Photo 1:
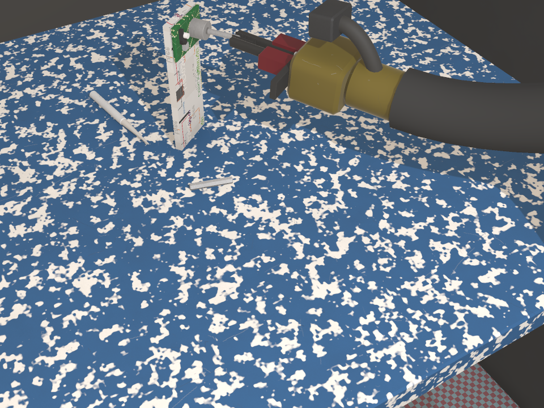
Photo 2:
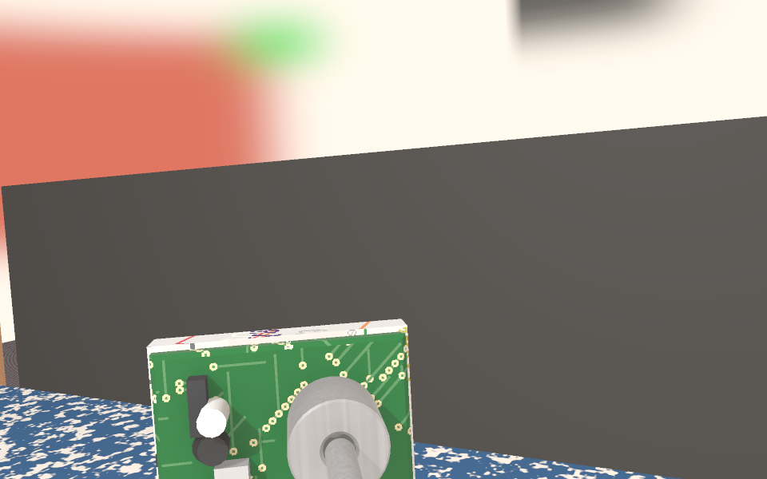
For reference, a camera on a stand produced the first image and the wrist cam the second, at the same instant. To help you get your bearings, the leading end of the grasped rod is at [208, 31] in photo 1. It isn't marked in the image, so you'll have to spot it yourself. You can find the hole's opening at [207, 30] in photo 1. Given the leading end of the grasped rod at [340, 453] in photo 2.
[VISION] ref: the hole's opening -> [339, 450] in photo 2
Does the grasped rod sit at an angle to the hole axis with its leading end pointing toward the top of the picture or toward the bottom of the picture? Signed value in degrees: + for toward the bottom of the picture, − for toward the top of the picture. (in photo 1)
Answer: 0
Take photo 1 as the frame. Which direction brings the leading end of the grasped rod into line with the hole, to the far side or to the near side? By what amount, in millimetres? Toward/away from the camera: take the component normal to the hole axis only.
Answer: 0.1 mm to the far side
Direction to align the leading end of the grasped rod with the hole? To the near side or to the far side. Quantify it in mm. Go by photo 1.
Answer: 0.1 mm to the far side
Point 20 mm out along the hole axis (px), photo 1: [226, 35]
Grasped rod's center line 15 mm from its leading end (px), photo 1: [222, 34]
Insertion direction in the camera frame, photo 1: [-0.92, -0.28, 0.28]
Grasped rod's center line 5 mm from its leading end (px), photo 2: [342, 464]
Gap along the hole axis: 1.3 mm
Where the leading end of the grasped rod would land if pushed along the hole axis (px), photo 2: [339, 450]
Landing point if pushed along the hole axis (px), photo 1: [207, 30]
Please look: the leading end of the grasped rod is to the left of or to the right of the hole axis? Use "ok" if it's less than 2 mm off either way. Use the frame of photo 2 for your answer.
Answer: ok
